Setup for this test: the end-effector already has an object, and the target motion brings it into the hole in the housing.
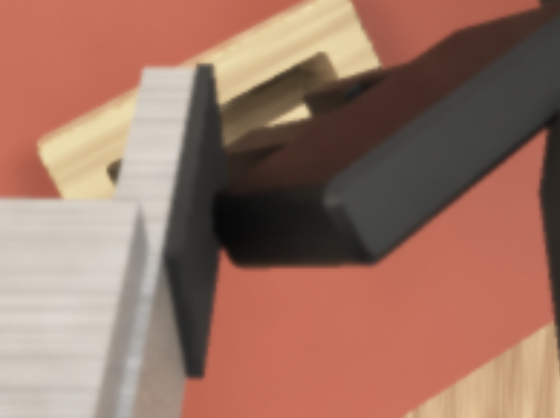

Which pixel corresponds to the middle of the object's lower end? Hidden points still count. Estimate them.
(237,161)
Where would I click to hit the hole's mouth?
(226,124)
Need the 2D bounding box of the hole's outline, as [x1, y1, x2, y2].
[103, 48, 342, 203]
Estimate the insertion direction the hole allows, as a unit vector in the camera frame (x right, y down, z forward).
[-0.32, -0.07, 0.95]
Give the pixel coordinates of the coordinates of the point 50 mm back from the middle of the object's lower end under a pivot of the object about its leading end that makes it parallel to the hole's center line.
(345,252)
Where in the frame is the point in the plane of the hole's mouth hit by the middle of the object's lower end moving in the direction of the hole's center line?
(206,135)
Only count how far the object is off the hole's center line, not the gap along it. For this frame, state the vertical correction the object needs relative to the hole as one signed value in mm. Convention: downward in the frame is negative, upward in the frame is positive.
+1.5 mm
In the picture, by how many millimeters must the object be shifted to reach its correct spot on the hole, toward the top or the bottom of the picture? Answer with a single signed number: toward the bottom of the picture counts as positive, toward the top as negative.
-1.5 mm
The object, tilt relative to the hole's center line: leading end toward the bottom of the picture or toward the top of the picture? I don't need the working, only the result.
down
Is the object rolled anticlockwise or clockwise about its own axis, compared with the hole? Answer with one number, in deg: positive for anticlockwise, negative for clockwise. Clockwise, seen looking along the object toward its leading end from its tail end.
1
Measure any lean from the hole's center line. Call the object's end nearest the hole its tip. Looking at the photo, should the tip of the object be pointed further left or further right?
It should be pointed further right.
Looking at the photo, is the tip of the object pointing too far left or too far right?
It's pointing too far left.
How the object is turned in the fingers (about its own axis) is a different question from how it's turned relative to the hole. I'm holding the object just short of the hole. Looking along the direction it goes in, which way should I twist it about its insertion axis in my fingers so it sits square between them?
Clockwise
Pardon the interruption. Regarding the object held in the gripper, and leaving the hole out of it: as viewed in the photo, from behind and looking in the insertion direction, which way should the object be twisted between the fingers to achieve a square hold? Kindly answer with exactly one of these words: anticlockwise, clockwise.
clockwise
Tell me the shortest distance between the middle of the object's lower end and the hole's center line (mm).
3.2 mm
